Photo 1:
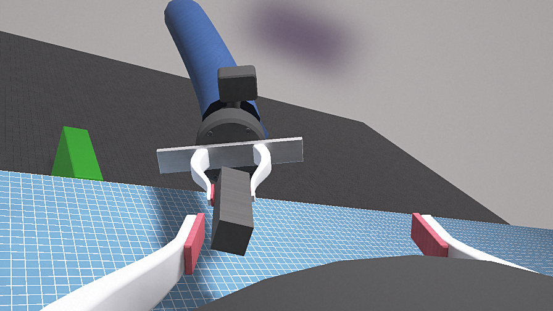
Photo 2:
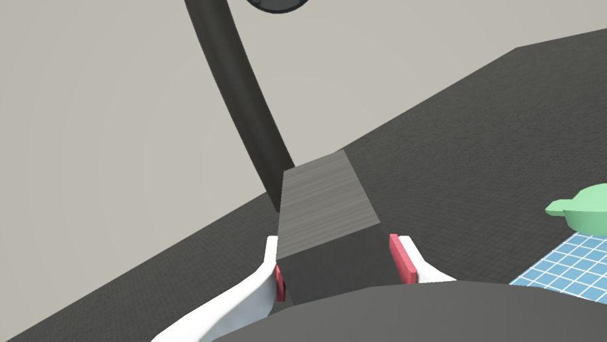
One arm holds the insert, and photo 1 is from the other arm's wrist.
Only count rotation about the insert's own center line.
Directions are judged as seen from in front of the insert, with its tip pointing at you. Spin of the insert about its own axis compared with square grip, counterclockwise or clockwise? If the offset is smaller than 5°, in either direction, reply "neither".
clockwise
